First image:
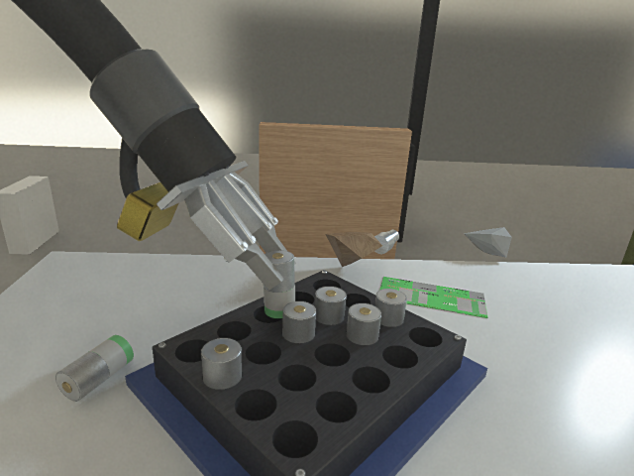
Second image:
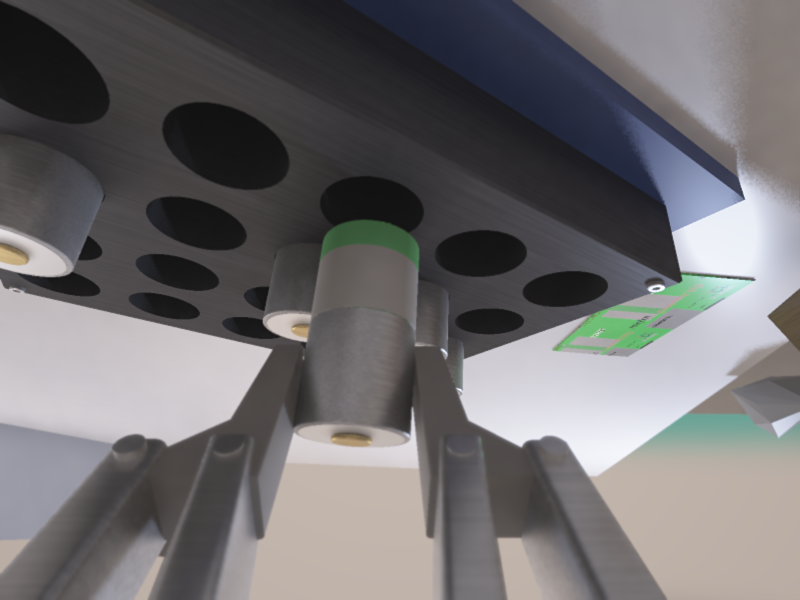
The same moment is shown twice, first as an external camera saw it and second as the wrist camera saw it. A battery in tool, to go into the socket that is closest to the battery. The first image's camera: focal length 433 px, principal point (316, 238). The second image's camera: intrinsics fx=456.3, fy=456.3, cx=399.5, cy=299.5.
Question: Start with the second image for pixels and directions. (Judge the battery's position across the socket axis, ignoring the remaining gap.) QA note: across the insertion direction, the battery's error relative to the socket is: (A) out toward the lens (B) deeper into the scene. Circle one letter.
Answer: B
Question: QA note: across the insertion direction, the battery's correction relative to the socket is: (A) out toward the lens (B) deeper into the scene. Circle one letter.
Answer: A
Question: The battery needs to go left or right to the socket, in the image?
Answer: Left
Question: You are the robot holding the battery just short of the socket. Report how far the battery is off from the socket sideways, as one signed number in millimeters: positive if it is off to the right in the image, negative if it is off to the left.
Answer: +0.9 mm
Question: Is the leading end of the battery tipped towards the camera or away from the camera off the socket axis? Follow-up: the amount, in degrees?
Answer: Away, 3°
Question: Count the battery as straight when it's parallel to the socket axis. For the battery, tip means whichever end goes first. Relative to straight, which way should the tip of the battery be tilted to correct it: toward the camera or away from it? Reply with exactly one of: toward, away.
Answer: toward
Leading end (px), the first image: (280, 310)
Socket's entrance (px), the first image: (269, 314)
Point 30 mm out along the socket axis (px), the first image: (269, 283)
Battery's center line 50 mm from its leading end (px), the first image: (277, 256)
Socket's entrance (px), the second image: (372, 210)
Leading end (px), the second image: (371, 249)
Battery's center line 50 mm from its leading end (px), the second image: (351, 437)
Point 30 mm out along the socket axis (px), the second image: (360, 318)
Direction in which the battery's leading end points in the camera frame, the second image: [0.06, -0.88, 0.47]
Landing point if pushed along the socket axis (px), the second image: (373, 231)
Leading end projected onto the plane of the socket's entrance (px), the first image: (280, 315)
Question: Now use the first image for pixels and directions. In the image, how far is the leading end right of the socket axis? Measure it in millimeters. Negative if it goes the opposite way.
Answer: +9.3
